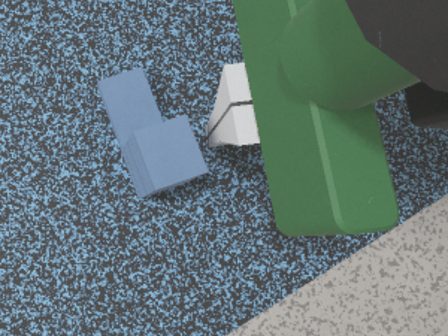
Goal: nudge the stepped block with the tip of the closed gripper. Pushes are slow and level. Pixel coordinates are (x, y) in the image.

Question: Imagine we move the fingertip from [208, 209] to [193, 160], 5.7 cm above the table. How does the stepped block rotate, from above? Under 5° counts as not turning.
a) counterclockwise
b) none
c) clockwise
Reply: a
